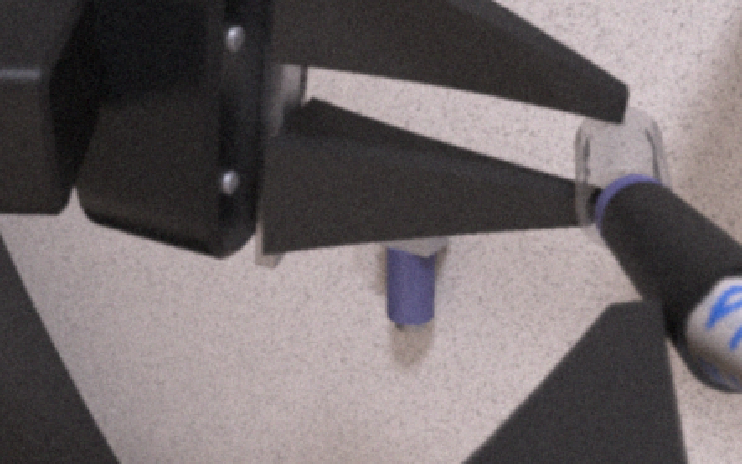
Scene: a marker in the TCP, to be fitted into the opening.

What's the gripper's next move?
Tilt the marker's rear end 8.5° left and 21.2° farther from the camera, pivoting on its leading end. Move the marker 1.6 mm left and 7.0 mm farther from the camera. Then push it straight in.

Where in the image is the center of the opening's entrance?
(625, 211)

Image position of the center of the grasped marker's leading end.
(634, 213)

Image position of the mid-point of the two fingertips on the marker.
(724, 319)

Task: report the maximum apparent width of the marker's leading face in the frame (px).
71

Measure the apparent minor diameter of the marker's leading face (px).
68

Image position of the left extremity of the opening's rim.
(585, 215)

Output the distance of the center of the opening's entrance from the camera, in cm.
18.1 cm

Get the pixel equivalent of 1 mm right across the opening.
4.9

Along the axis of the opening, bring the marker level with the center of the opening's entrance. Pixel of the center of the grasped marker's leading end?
(630, 180)

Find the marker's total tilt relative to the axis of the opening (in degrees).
22.8
